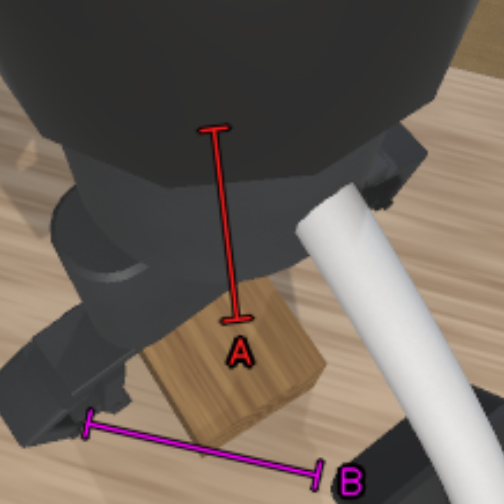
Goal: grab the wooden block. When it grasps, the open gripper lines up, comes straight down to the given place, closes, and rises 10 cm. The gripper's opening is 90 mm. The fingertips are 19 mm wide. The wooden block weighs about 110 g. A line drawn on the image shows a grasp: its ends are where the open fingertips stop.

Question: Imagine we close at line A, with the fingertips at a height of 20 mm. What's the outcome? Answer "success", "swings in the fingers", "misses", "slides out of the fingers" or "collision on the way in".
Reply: collision on the way in
